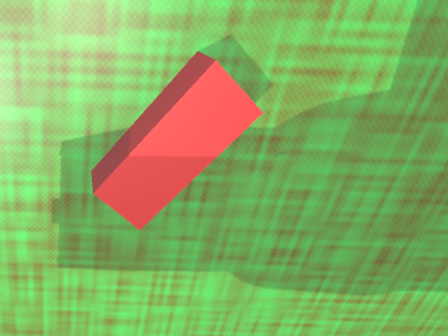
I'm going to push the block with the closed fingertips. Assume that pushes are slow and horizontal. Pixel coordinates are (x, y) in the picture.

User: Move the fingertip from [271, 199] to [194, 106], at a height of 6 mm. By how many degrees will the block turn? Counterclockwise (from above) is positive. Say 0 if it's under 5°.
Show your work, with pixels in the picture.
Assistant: In the picture, it goes mostly up.
The center of mass is at [167, 145]. Projected to the push's height, it's at [164, 141].
The push's line passes right of the center of mass.
Pushing up, right of the center of mass, turns it counterclockwise.
Answer: 36
